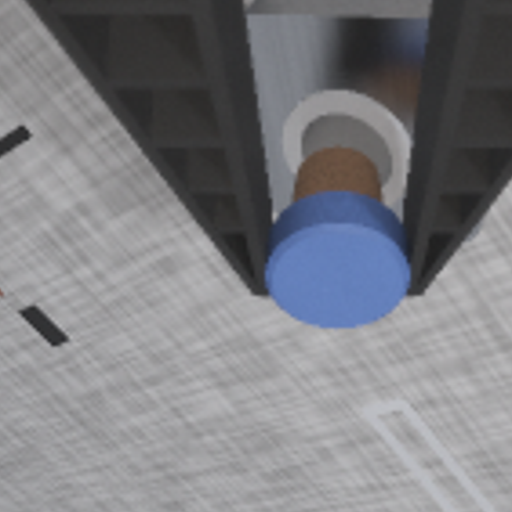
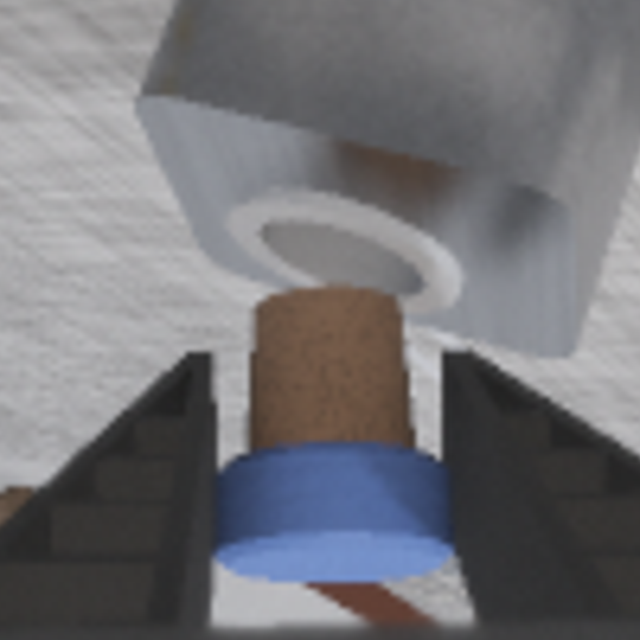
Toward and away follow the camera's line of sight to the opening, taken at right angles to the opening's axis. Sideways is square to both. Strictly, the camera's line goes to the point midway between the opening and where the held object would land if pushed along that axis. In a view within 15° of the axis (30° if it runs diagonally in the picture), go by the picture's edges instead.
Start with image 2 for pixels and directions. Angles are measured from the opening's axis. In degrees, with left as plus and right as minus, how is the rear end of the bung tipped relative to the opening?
-20°
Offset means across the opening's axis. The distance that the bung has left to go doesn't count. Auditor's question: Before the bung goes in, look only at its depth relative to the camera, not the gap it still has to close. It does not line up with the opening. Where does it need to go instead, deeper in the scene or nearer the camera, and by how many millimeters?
Nearer the camera, 2 mm
